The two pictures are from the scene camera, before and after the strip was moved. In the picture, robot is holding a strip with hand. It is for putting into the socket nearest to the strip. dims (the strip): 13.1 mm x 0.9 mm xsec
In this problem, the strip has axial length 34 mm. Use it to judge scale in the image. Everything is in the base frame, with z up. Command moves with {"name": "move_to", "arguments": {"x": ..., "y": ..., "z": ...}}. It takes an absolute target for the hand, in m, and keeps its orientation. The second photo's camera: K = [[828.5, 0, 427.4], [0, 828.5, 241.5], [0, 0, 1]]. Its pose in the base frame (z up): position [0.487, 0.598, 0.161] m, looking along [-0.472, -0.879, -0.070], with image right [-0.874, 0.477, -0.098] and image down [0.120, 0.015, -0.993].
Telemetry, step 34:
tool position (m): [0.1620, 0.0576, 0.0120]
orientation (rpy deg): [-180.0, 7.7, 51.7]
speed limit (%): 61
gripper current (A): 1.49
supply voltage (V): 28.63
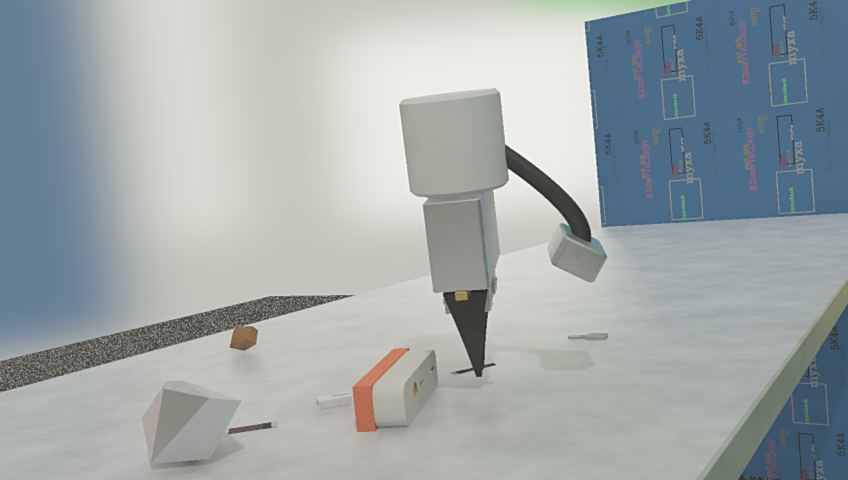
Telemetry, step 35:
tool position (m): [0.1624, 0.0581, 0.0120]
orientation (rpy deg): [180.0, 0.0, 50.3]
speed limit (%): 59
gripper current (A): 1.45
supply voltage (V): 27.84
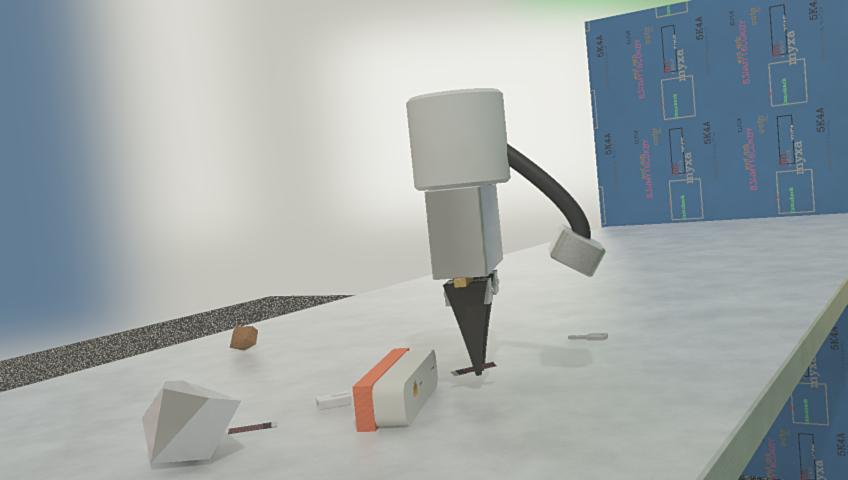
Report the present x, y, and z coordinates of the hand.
[0.1624, 0.0581, 0.0120]

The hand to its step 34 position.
{"name": "move_to", "arguments": {"x": 0.1620, "y": 0.0576, "z": 0.0120}}

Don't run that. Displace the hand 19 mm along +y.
{"name": "move_to", "arguments": {"x": 0.1624, "y": 0.0771, "z": 0.0120}}
